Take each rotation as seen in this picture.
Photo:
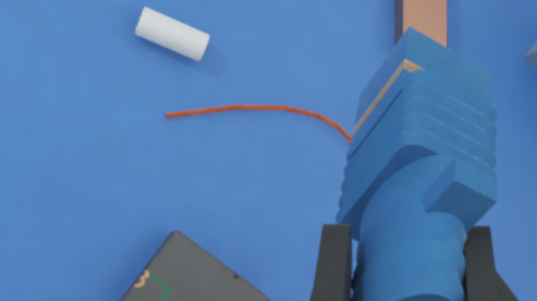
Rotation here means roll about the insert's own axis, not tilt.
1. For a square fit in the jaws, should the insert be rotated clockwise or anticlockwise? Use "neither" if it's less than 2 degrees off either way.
anticlockwise
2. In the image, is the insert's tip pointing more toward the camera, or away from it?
away
